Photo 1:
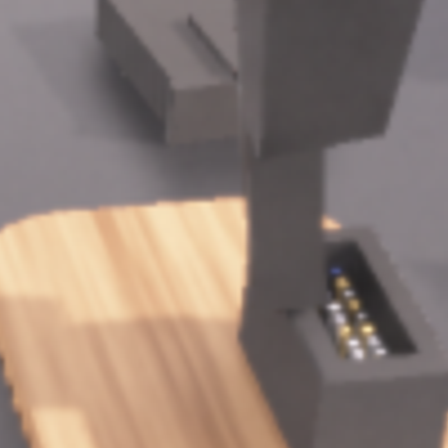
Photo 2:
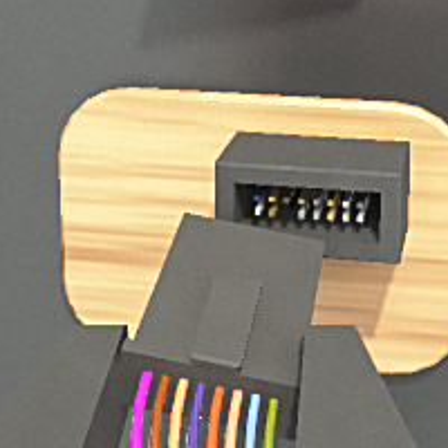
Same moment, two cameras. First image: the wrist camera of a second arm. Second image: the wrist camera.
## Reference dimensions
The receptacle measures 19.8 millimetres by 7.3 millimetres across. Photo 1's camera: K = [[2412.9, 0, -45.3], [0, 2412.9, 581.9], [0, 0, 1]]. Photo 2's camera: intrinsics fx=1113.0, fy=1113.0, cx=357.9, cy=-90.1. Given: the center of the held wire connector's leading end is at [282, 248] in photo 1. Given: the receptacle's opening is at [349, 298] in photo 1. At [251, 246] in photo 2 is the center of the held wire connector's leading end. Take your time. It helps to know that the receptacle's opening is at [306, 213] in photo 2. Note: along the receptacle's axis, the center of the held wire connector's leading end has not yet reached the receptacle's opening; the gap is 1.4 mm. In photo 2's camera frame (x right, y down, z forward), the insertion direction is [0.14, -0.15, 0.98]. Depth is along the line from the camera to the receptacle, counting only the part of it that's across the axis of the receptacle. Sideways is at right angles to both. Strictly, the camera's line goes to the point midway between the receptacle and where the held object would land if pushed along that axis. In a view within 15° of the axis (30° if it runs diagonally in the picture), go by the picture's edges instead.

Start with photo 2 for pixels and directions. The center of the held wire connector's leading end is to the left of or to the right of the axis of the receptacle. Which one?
Left
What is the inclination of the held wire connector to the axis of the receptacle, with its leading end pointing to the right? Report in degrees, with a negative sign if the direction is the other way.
-7
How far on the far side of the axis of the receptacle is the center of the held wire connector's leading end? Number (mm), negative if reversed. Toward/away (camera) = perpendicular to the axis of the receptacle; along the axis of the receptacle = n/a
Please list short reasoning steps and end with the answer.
Photo 2: leading end at [251, 246], receptacle at [306, 213]
Photo 1: leading end at [282, 248], receptacle at [349, 298]
Let g be the gap along the axis, d the offset away from photo 2's camera, and s the offset to the right in photo 2
s ≈ -4.6 mm
In photo 2 it looks 6.9 mm out along the axis: 0.44 g + 0.9 d + 0.03 s = 6.9
In photo 1 it looks 3.9 mm out along the axis: 0.85 g + 0.04 d - 0.53 s = 3.9
Solving: g = 1.4 mm, d = 7.1 mm
=> 7.1
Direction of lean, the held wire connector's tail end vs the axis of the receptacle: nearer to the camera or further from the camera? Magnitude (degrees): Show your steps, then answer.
Leading end at [251, 246]
20 mm back along its center line: [223, 345]
If it were straight, that would be at [209, 323]
The difference has a component of 14.9 px further from the camera
At about 7.84 px/mm, that's 14.9 / 7.84 = 1.9 mm
Its tail end leans asin(1.9 / 20) = 5° that way, so its leading end points nearer to the camera
=> 5 degrees further
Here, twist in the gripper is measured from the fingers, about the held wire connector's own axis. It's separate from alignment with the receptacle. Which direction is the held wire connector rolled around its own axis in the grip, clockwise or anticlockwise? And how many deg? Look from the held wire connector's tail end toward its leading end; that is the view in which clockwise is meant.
11 degrees clockwise
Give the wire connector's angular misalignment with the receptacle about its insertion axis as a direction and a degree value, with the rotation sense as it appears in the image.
clockwise 11 deg
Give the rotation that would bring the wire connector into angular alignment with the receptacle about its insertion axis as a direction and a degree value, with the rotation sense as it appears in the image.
anticlockwise 11 deg
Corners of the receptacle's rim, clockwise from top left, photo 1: [282, 245], [355, 239], [420, 354], [342, 360]
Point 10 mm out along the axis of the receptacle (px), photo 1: [362, 203]
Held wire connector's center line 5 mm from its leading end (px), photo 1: [281, 205]
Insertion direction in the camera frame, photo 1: [-0.01, 0.77, 0.64]
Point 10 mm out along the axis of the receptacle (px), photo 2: [291, 246]
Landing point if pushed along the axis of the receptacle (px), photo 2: [253, 241]
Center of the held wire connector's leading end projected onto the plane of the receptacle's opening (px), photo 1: [281, 261]
